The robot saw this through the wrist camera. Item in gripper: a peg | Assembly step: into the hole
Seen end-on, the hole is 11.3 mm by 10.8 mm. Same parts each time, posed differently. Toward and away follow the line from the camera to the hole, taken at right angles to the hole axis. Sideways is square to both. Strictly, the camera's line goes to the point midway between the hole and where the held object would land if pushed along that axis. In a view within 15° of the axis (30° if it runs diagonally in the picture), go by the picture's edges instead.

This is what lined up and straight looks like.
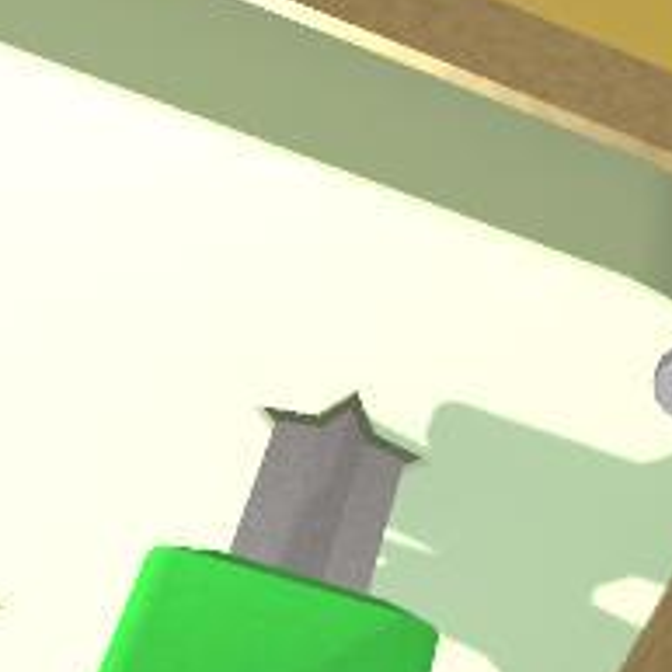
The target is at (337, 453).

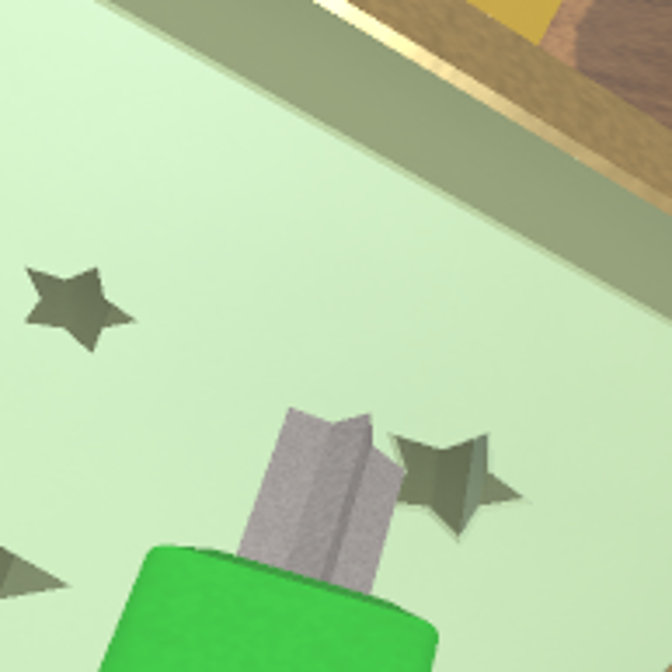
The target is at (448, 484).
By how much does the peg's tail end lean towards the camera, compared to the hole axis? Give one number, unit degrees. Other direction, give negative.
-3
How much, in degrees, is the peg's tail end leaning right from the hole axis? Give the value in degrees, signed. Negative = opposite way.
-3
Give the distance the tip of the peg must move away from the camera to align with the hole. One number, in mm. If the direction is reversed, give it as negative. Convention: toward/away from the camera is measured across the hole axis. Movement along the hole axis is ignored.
8.6
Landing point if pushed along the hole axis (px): (355, 377)
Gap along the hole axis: 8.4 mm

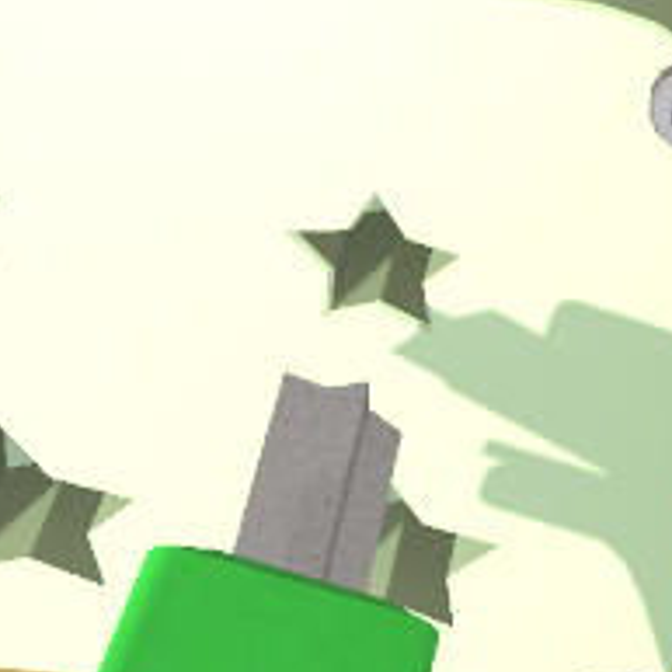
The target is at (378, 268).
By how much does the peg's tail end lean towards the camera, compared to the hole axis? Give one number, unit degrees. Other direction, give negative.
-9
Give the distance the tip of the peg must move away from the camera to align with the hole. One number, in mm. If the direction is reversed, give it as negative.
-4.5
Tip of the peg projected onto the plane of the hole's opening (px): (363, 314)
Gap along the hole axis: 10.8 mm

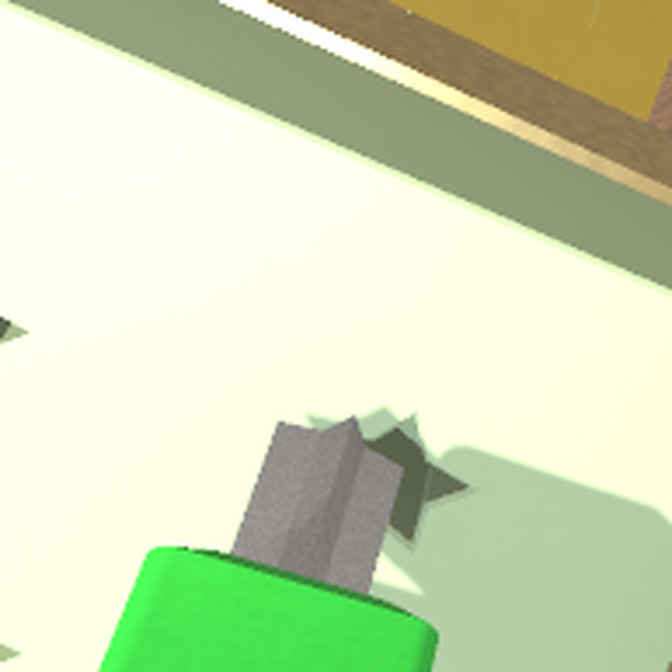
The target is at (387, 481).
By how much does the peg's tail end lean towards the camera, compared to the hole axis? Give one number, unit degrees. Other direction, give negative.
-11
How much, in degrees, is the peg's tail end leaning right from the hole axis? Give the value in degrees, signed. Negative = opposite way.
0
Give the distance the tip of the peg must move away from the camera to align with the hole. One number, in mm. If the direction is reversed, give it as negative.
2.3
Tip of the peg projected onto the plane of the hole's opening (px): (341, 441)
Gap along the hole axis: 2.3 mm

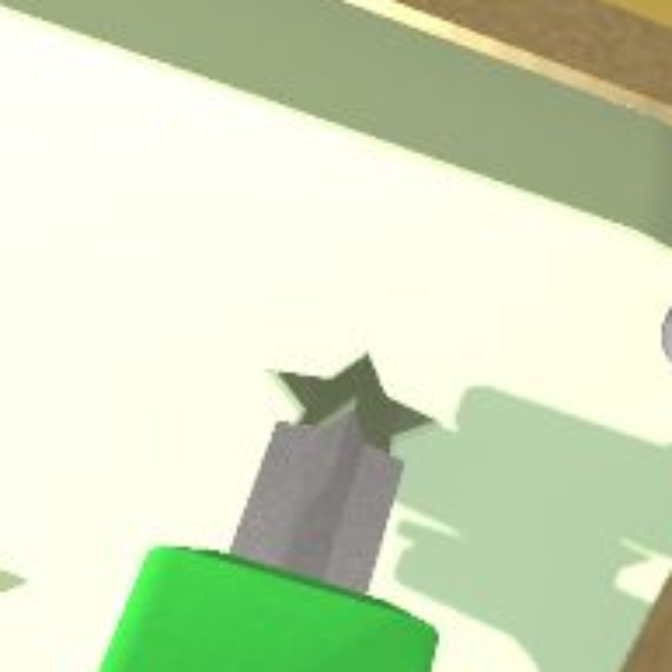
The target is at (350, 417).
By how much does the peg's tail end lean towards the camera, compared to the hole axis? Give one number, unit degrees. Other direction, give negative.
0
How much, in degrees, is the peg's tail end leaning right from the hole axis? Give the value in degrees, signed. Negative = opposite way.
0
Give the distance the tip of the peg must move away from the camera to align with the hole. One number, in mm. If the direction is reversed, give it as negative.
-1.5
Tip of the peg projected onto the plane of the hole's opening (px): (344, 431)
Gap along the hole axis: 2.6 mm

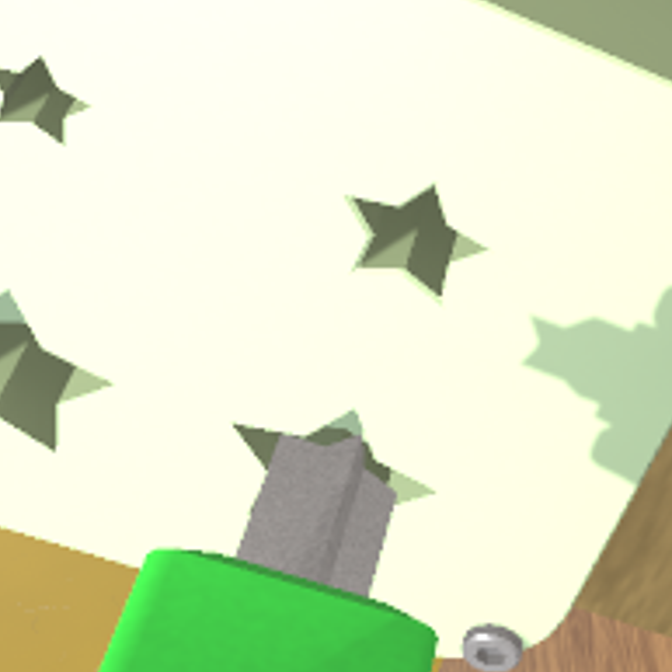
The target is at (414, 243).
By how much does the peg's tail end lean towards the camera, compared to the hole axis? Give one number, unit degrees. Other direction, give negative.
7
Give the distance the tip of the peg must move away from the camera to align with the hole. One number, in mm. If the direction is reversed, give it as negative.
-1.4
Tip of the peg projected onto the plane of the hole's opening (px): (403, 253)
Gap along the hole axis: 26.1 mm

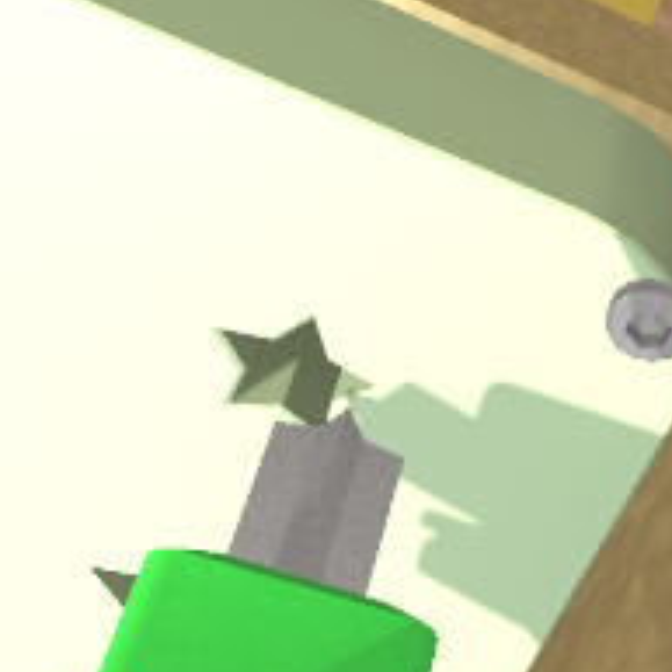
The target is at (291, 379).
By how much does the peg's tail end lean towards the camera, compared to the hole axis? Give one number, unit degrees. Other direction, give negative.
0
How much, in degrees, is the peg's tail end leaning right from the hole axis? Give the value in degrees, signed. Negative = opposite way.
0
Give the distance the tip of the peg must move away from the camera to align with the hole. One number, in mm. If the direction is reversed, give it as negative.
-0.1
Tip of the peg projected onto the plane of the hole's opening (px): (353, 401)
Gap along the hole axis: 5.7 mm

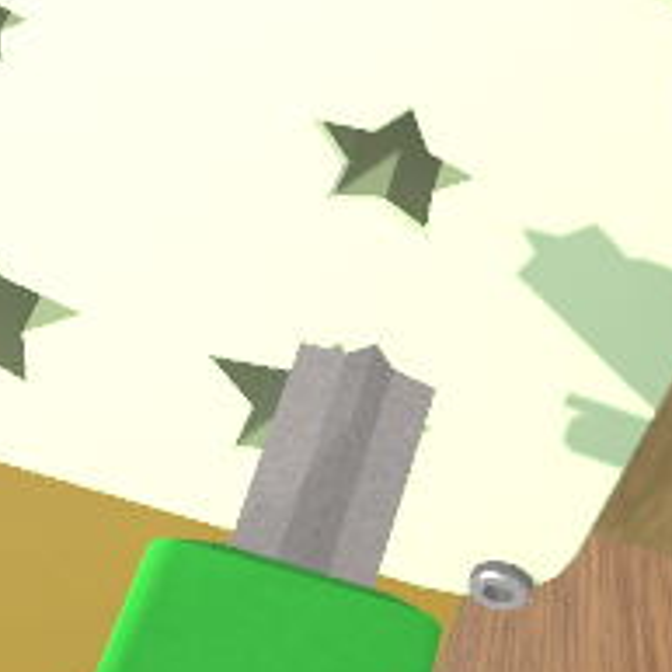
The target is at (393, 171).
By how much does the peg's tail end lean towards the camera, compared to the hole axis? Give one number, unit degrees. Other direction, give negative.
-13
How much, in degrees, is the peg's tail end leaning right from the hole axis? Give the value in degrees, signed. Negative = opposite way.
-1
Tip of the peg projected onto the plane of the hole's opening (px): (427, 177)
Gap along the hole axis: 19.8 mm
